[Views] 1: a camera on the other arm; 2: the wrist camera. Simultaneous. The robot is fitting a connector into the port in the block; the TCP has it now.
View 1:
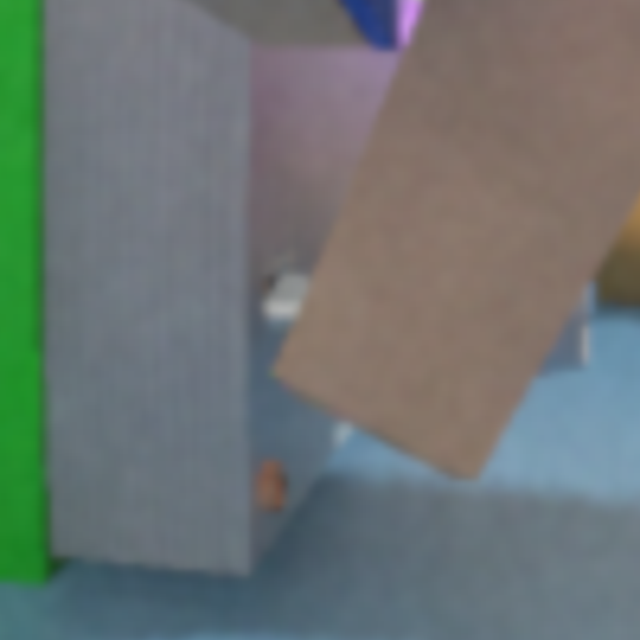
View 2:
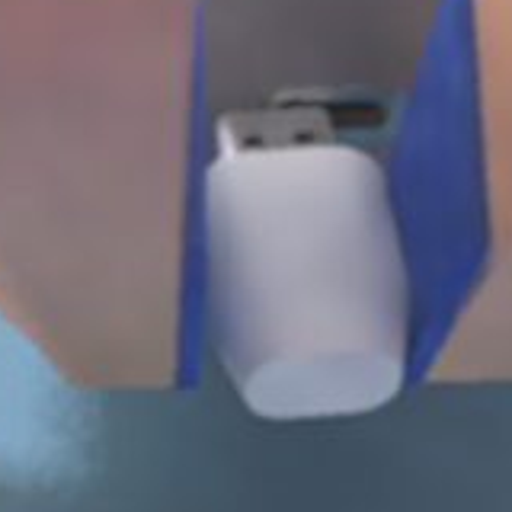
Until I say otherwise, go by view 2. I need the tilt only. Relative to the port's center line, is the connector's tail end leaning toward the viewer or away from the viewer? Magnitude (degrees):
1.0° away
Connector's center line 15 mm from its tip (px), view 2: [301, 275]
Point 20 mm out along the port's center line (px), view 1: [531, 301]
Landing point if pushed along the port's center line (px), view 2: [270, 116]

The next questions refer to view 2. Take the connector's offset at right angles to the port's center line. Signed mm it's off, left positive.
4.4 mm
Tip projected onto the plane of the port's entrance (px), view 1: [266, 302]
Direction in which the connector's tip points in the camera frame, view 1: [-1.00, -0.04, -0.03]
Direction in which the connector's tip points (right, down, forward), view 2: [-0.10, -0.75, 0.65]

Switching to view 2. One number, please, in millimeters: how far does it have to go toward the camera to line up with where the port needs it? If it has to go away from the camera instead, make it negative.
-0.7 mm
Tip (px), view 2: [271, 119]
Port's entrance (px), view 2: [331, 114]
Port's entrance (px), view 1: [279, 286]

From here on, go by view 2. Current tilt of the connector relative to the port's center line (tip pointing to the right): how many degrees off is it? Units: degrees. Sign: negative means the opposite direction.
-3.1
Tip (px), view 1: [270, 302]
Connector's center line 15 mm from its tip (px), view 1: [465, 313]
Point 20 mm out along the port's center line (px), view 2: [362, 325]

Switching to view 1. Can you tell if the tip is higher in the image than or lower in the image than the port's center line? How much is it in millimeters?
1.3 mm lower
